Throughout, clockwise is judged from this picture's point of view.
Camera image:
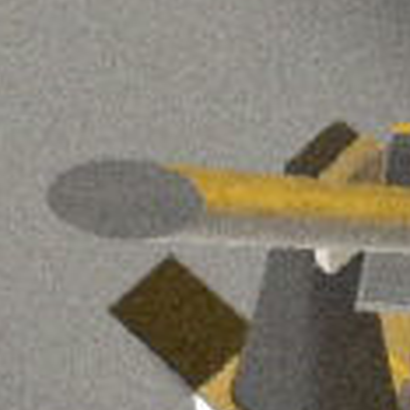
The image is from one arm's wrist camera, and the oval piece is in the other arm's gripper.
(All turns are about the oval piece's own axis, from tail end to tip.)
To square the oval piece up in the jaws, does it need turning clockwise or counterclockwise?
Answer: Clockwise
